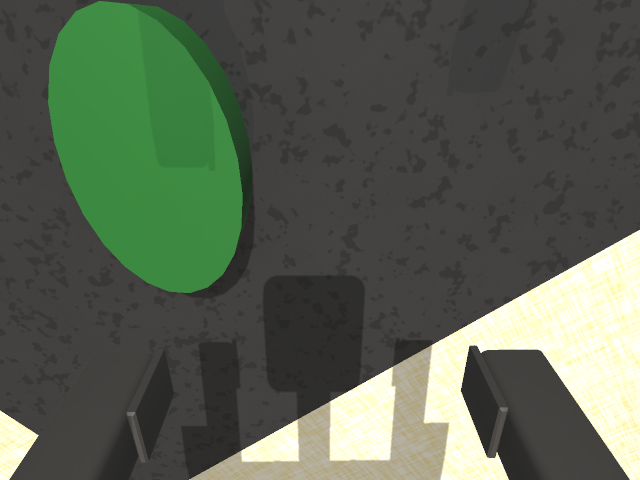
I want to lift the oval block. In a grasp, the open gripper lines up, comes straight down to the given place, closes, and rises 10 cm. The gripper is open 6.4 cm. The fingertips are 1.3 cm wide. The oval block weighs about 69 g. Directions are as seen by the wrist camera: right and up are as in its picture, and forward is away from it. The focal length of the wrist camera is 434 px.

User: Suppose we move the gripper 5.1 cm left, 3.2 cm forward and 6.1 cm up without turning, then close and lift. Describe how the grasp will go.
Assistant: It's held firmly, and lifts cleanly.
